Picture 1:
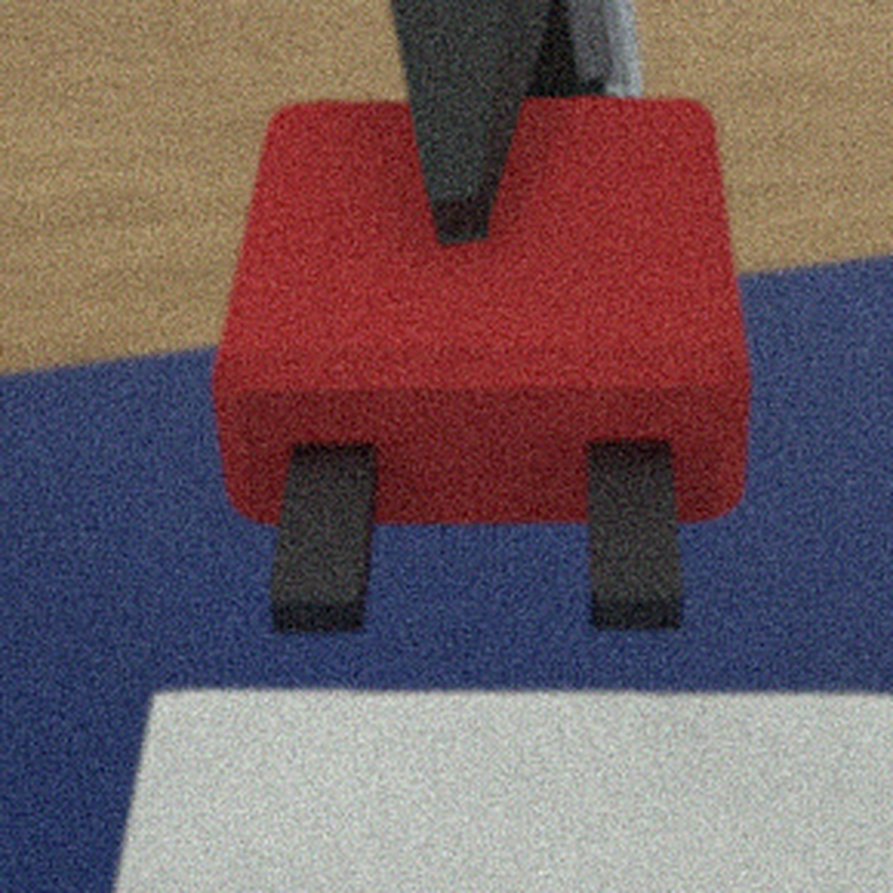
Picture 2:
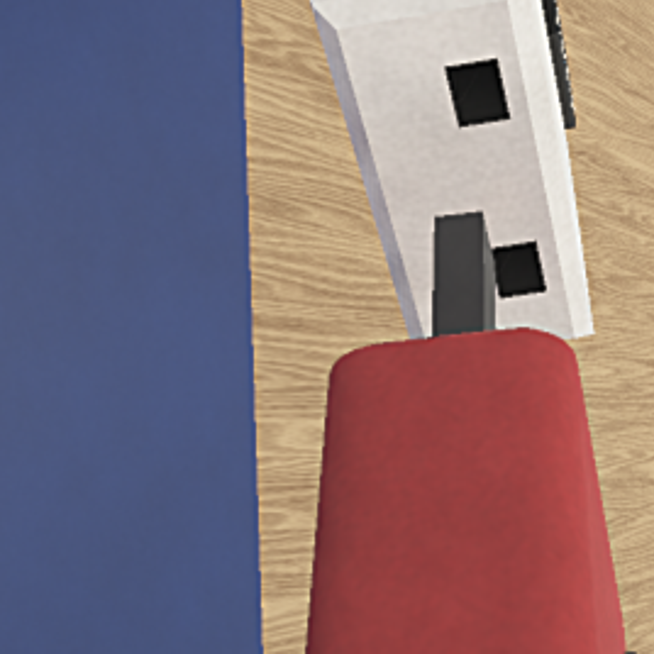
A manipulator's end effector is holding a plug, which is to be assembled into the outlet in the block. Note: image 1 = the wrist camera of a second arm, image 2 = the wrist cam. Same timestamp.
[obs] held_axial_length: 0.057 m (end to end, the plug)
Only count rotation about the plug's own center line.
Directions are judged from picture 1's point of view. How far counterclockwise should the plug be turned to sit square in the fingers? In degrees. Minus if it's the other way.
+8
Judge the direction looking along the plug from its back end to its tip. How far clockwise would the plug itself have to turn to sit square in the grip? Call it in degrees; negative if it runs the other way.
+8
